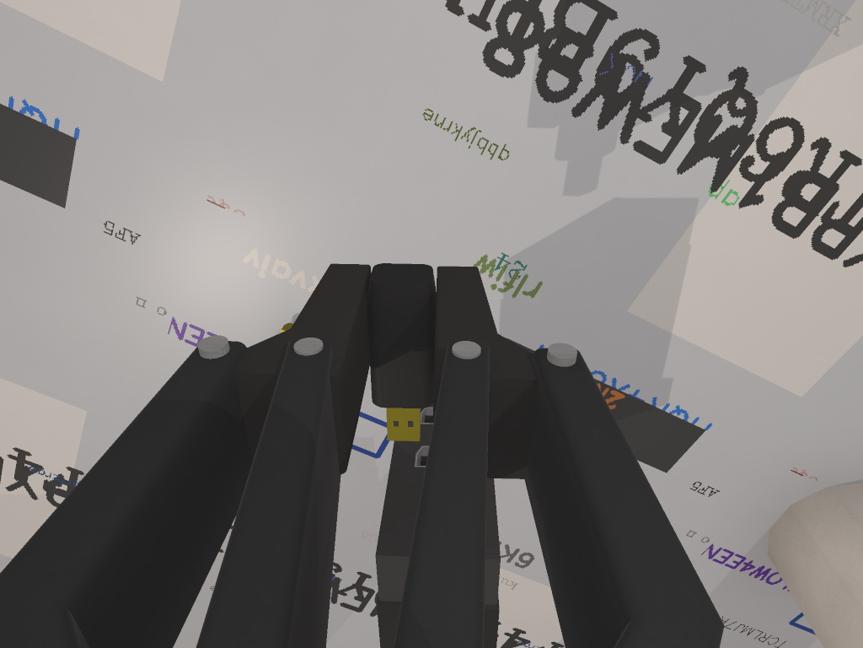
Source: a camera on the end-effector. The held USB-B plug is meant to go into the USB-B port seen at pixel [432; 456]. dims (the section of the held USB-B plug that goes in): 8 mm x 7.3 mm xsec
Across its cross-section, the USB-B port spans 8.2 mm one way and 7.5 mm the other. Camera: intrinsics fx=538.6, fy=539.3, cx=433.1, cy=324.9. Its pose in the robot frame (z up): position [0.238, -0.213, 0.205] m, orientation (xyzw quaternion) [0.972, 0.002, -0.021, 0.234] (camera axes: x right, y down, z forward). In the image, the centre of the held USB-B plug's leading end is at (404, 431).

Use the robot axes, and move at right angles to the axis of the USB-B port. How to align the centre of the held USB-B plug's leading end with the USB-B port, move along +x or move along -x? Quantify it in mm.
6.8 mm +x

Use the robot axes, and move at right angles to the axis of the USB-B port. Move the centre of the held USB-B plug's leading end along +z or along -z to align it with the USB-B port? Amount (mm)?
5.3 mm -z

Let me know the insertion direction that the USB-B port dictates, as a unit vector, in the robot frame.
[0.00, -1.00, 0.00]

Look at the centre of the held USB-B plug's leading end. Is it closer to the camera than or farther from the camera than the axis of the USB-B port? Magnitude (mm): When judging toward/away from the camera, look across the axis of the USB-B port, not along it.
4.8 mm closer

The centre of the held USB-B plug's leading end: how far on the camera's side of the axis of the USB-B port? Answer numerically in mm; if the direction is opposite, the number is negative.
4.8

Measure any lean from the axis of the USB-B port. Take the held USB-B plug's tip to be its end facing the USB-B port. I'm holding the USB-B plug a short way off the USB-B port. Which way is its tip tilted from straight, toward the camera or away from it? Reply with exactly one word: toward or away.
away

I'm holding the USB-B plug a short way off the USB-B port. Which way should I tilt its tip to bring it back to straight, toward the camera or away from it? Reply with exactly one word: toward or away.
toward

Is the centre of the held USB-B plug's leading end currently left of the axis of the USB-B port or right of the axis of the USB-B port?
Left

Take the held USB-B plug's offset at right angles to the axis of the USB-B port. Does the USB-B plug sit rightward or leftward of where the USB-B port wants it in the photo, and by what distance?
Leftward, 7.2 mm

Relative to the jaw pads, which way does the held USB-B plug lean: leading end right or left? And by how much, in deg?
0.0°
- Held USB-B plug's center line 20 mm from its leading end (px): (403, 366)
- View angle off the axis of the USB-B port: 49.3°
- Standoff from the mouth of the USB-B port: 12.5 mm
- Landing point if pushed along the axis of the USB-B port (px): (405, 469)
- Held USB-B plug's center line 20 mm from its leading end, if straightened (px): (401, 364)
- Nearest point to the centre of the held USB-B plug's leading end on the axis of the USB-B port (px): (432, 419)
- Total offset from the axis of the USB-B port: 8.6 mm
